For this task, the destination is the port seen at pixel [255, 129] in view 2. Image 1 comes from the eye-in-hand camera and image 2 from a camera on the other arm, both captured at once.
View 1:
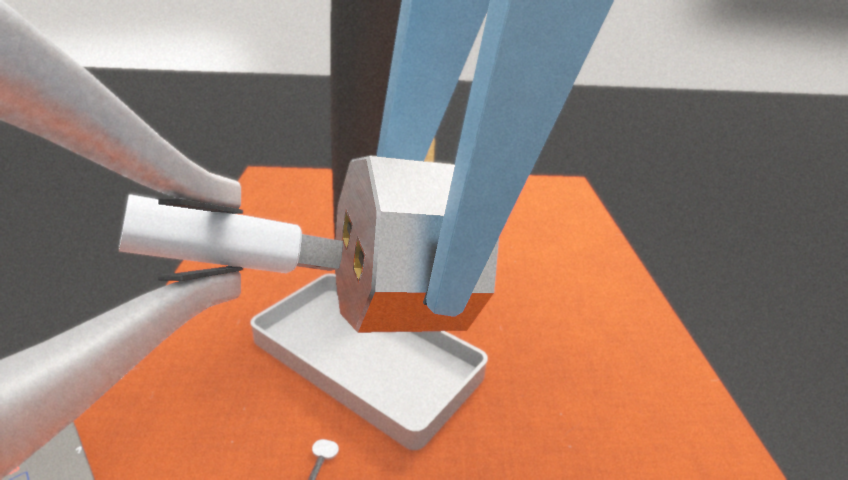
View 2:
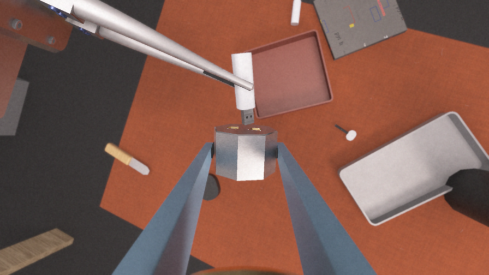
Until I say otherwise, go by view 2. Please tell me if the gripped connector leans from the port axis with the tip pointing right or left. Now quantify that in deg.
6° right

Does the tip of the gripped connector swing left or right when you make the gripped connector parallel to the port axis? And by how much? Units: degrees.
6° left

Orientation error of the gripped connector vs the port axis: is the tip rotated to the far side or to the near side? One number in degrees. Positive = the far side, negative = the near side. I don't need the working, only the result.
+9

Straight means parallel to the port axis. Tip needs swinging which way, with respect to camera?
Toward the camera.

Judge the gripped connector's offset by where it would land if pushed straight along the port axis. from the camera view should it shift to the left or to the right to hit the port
to the right

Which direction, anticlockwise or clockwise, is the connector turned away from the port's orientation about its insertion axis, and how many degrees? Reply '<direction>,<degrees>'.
anticlockwise,39

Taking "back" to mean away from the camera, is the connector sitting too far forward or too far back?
too far back

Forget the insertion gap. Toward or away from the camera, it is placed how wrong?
Too far away from the camera
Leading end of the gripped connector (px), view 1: x=336, y=256
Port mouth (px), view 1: x=346, y=230
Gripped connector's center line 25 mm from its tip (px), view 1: x=241, y=241
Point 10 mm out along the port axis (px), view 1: x=310, y=228
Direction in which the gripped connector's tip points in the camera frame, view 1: [0.85, 0.16, 0.50]
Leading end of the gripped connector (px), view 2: x=247, y=123
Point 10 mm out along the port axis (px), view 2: x=256, y=115
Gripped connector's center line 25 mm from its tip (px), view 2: x=244, y=90
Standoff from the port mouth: 3.4 mm
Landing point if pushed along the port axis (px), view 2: x=247, y=127
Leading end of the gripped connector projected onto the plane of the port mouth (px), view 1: x=349, y=257
